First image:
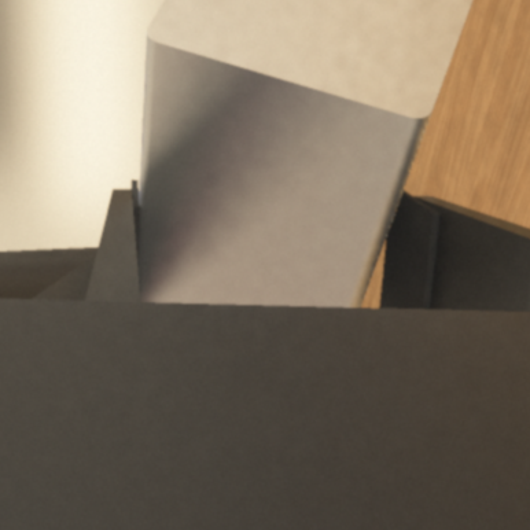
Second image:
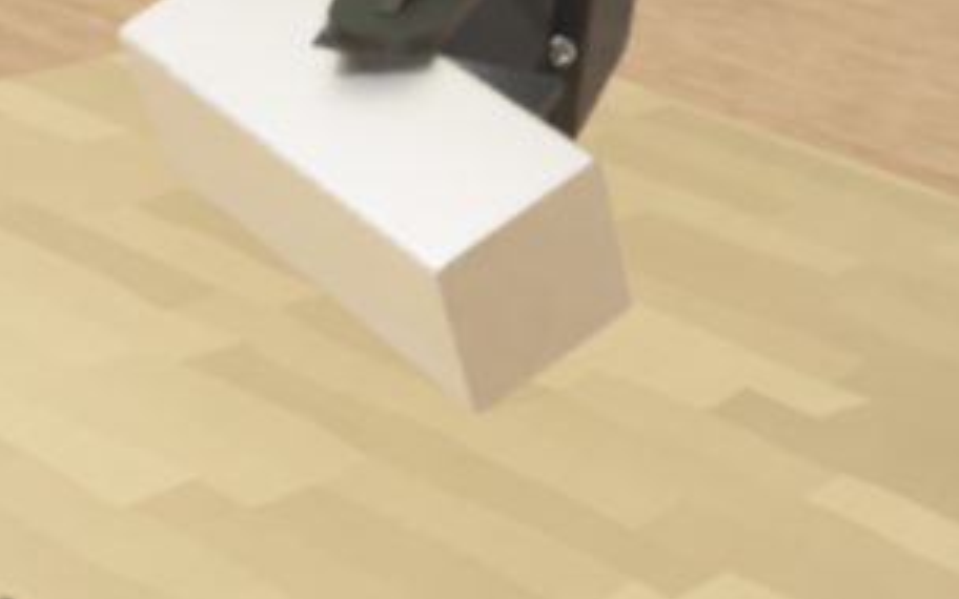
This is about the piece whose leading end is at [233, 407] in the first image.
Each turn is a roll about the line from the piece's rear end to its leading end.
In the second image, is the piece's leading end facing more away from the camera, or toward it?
Toward
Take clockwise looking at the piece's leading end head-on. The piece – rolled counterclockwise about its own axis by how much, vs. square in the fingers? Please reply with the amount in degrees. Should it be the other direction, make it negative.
22.1
